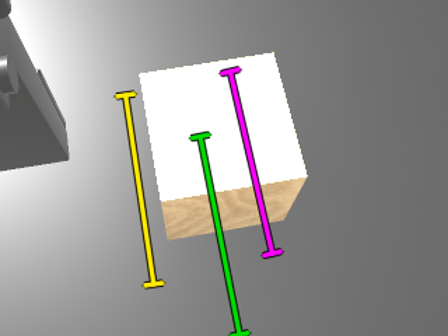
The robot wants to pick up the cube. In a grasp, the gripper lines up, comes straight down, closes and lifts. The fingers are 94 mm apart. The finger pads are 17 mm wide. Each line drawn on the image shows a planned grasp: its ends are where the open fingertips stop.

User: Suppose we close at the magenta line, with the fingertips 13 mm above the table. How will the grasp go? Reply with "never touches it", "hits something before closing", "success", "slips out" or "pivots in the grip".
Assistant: success
